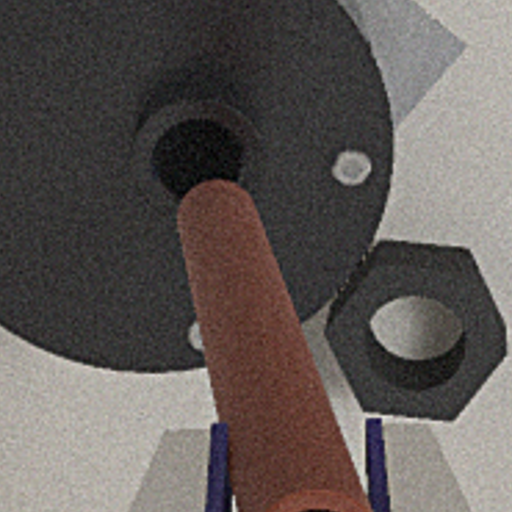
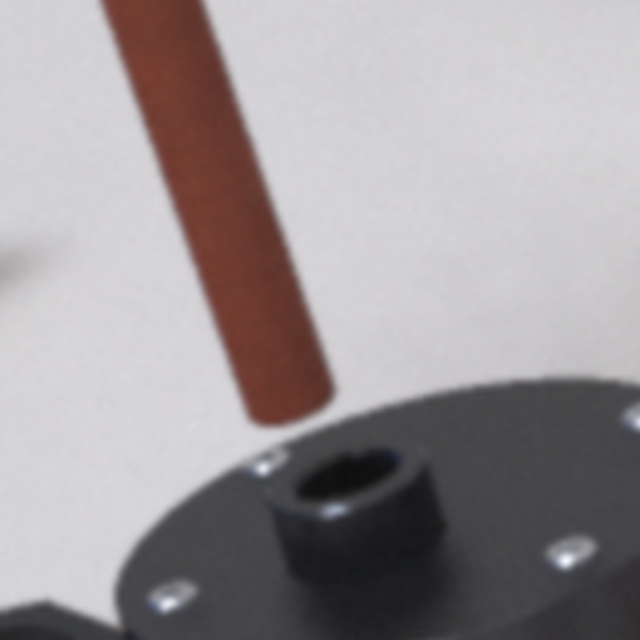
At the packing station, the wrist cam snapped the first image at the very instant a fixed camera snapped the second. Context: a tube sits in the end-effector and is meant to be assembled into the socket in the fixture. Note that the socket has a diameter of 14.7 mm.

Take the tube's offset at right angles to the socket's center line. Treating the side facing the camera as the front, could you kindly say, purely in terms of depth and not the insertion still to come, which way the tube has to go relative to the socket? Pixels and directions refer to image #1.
Toward the front
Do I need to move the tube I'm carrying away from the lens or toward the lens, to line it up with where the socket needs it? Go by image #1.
I need to move it toward the lens.
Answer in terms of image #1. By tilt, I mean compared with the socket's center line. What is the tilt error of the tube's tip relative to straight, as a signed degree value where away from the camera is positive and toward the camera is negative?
+7°
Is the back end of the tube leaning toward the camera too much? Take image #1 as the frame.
Yes
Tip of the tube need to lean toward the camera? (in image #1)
Yes
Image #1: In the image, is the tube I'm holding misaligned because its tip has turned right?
No
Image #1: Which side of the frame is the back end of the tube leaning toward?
Right
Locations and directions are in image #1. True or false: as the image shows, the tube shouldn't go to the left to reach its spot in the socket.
False
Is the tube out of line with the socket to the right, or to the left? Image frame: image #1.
right
